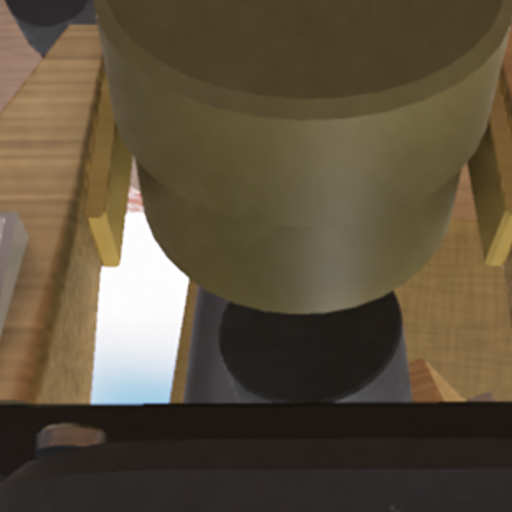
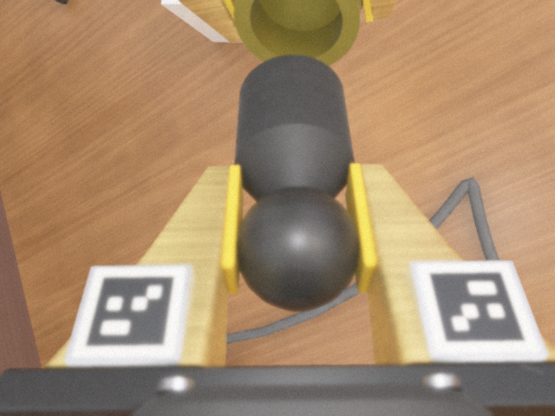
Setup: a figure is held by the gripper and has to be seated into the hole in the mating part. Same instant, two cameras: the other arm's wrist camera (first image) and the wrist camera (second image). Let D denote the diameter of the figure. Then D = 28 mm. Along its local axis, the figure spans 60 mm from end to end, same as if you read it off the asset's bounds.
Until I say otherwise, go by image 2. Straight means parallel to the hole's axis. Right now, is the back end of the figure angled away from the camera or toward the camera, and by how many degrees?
Toward the camera, 8 degrees
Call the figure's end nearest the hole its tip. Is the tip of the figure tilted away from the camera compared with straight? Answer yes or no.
yes
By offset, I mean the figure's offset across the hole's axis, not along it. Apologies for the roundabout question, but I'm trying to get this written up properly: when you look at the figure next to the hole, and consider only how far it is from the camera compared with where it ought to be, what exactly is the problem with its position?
It's too close to the camera
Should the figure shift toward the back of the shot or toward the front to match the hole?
Toward the back
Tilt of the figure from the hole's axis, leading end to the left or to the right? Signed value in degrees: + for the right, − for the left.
-7
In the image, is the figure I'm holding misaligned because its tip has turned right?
No
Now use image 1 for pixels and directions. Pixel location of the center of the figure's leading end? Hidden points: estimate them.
(308, 321)
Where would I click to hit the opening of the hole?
(296, 181)
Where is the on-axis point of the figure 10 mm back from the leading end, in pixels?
(317, 360)
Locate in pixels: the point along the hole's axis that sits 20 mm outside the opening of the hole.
(293, 276)
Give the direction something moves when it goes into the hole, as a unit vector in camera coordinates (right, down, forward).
[0.00, -0.72, -0.69]
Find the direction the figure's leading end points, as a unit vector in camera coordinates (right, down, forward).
[-0.17, -0.77, -0.62]
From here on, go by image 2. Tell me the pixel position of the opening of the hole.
(295, 22)
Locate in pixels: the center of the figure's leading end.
(291, 99)
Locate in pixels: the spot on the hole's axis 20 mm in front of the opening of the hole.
(287, 68)
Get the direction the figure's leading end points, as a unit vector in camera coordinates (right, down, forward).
[-0.01, -0.78, 0.62]
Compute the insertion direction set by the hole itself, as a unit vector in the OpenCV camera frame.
[0.13, -0.85, 0.51]
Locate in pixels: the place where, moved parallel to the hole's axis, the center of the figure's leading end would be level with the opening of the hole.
(304, 22)
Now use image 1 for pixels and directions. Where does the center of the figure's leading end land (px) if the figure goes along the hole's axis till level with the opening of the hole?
(316, 179)
